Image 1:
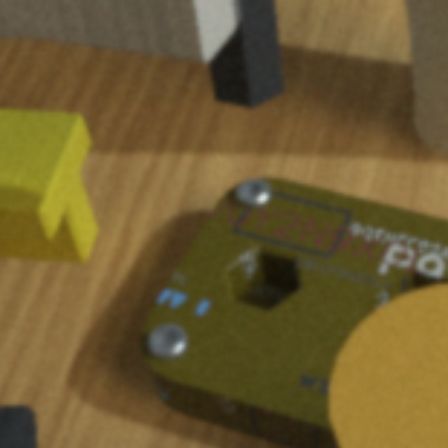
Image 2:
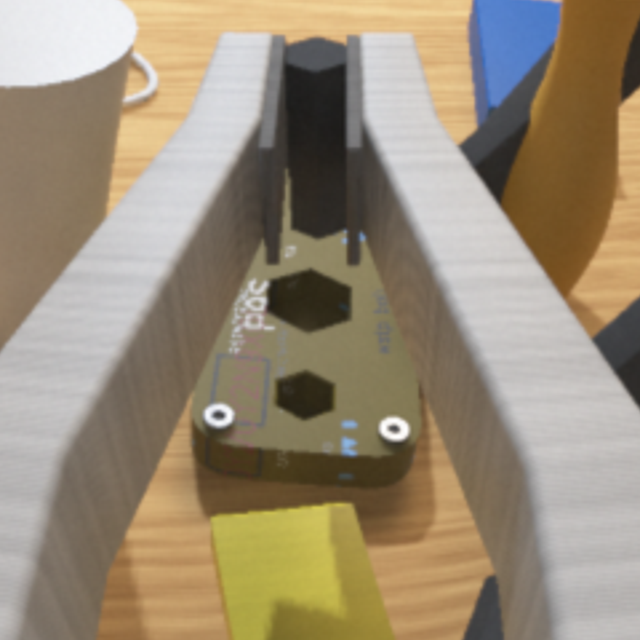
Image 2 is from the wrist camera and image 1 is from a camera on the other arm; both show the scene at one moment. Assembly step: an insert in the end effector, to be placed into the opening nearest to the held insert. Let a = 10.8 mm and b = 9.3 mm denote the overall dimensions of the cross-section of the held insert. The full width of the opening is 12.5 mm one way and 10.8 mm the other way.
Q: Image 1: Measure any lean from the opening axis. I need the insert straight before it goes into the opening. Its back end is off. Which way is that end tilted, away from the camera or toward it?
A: Away from the camera.
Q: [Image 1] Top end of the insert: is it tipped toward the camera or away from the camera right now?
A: away
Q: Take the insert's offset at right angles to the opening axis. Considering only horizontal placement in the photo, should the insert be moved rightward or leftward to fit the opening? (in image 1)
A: It should be moved leftward.
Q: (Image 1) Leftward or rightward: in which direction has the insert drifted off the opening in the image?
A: Rightward
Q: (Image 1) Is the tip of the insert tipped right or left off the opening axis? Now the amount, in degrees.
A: 1° left
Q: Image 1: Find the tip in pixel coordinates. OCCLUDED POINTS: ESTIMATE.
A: (247, 85)
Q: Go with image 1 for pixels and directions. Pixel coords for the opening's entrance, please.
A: (263, 277)
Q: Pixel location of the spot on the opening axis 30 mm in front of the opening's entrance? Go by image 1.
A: (241, 150)
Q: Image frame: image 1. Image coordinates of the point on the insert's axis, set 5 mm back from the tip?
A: (244, 54)
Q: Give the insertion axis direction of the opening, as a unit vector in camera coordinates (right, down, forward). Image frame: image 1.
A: [0.04, 0.68, 0.73]
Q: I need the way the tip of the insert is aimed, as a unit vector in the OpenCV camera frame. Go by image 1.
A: [0.04, 0.76, 0.65]
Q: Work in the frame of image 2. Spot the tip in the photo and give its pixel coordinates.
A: (319, 219)
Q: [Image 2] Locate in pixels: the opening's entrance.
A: (305, 394)
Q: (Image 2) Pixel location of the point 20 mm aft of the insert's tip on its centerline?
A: (317, 121)
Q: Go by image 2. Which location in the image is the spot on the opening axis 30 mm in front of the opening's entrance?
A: (319, 281)
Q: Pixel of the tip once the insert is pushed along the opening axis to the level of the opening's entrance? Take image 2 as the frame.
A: (299, 387)
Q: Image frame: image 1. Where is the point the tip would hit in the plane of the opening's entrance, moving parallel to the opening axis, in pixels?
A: (277, 275)
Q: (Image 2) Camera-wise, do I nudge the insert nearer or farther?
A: nearer
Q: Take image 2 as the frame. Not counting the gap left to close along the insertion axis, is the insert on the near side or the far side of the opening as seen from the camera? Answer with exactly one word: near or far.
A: far
